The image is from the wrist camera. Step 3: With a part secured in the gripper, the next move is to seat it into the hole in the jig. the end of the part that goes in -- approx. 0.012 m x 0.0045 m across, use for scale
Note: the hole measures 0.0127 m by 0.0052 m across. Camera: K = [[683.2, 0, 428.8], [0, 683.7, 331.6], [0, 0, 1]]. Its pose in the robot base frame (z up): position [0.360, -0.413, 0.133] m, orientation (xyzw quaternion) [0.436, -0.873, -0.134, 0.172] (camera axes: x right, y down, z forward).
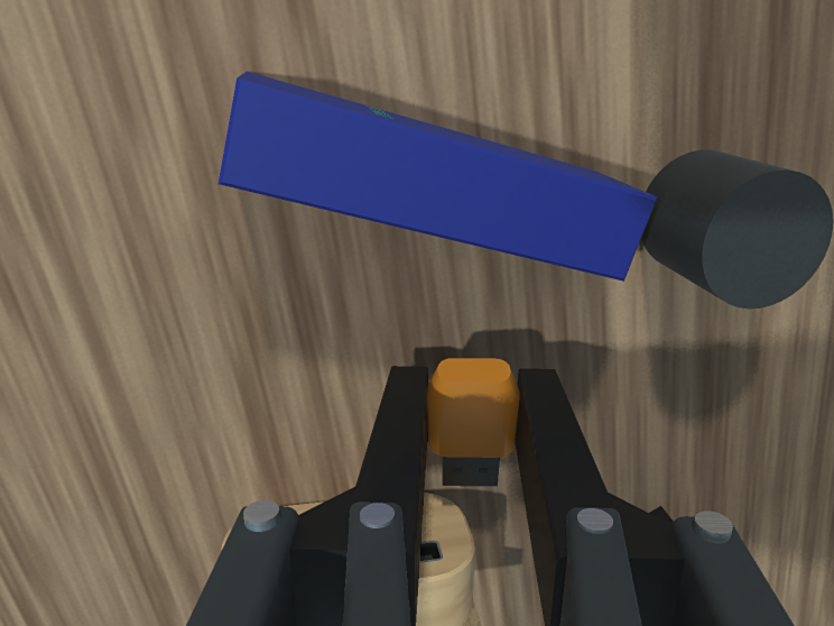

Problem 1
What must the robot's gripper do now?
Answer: Swing the part's rear end 17° away from the camera, pivoting on its tip. Twist it 12° counterclockwise, as seen from its rear end. Move the part 13 mm left and 13 mm toward the camera. Then slide it straight in.

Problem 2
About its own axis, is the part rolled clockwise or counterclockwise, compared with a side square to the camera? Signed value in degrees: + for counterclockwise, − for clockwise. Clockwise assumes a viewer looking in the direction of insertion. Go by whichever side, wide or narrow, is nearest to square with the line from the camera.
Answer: 3

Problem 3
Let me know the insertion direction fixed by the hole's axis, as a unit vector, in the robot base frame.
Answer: [-0.82, 0.58, 0.00]

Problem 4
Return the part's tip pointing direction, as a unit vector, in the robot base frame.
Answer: [-0.82, 0.49, -0.29]

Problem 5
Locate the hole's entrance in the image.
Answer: (408, 553)

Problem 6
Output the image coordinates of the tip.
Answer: (469, 478)

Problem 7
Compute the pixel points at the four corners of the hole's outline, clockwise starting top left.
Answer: (376, 549), (436, 541), (441, 558), (379, 566)

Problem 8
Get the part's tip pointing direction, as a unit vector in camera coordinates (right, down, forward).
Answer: [0.01, 0.76, 0.64]

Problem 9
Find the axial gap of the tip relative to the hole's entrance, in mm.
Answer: 10

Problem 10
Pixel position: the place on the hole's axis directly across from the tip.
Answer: (408, 514)

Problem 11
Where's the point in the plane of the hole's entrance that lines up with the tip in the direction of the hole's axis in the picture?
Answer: (468, 516)
